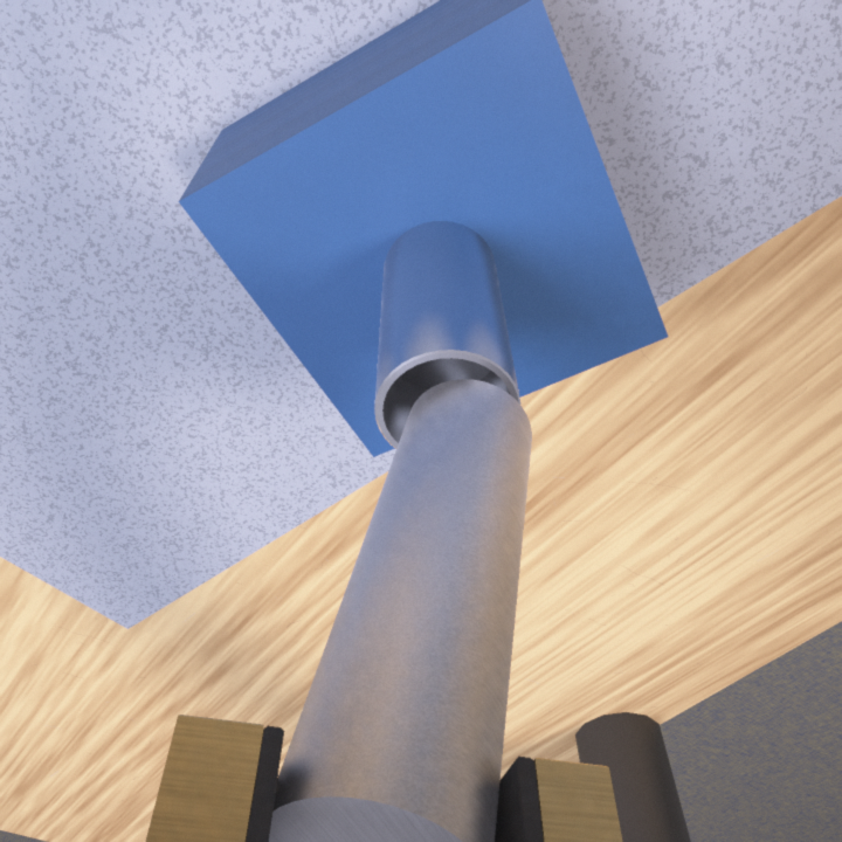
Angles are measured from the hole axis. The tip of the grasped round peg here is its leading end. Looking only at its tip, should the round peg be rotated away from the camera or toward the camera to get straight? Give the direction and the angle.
Toward the camera, 8°
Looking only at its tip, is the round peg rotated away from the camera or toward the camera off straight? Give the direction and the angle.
Away from the camera, 8°
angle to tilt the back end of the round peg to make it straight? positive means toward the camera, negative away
-8°
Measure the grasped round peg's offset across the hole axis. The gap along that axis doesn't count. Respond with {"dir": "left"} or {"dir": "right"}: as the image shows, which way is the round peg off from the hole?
{"dir": "right"}
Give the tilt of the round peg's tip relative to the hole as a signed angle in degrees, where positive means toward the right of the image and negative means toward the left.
+10°
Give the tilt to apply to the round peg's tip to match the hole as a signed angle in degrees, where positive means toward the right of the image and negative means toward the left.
-10°
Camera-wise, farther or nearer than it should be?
Farther
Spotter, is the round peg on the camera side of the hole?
No
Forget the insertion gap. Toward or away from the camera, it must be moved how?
Toward the camera
